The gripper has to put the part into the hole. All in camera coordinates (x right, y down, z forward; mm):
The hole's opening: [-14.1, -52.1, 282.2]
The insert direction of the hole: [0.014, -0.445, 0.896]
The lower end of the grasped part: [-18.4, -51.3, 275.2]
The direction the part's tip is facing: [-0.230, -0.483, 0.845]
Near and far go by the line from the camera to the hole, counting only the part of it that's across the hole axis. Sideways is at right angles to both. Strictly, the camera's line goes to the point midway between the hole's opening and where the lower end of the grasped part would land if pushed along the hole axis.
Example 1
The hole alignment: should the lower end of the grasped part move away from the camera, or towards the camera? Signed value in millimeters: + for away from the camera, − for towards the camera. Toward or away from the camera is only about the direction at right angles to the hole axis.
1
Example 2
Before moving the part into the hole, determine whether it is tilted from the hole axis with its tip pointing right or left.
left
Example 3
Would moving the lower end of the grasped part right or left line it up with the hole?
right
